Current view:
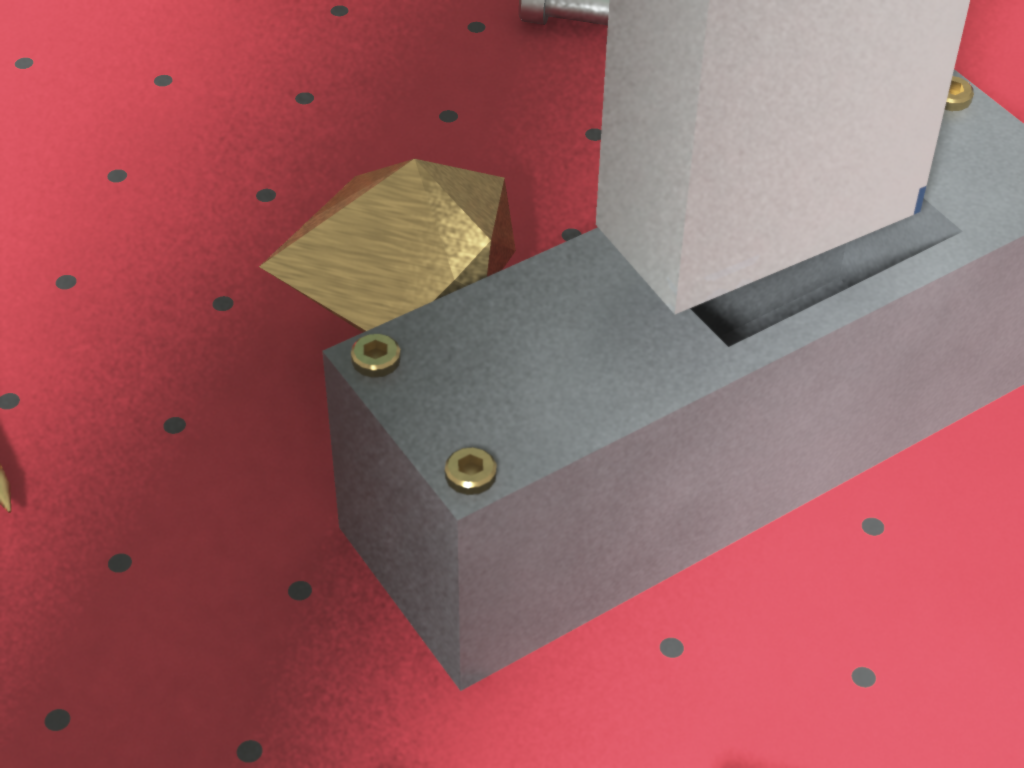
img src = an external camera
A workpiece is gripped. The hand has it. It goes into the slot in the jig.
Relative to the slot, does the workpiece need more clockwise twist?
No.

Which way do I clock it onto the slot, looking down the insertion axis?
Counterclockwise

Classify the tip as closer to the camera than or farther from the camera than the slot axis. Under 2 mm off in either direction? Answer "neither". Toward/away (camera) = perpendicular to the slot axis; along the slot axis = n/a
Closer

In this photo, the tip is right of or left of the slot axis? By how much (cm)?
0.65 cm left

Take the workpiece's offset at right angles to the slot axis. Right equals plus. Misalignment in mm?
-6.5 mm

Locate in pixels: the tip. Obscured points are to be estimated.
(758, 221)

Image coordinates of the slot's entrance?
(800, 242)

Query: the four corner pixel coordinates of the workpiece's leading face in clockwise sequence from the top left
(601, 228), (833, 137), (913, 213), (675, 313)

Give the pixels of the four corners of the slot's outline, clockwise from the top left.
(635, 253), (864, 148), (962, 231), (728, 347)

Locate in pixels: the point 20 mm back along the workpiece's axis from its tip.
(774, 112)

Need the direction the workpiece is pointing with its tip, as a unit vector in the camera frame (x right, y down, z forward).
[-0.02, 0.67, 0.74]

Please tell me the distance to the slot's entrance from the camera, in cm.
28.2 cm

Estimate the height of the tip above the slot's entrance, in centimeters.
0.88

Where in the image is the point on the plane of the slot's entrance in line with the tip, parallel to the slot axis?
(751, 265)

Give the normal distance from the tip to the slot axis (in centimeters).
0.91
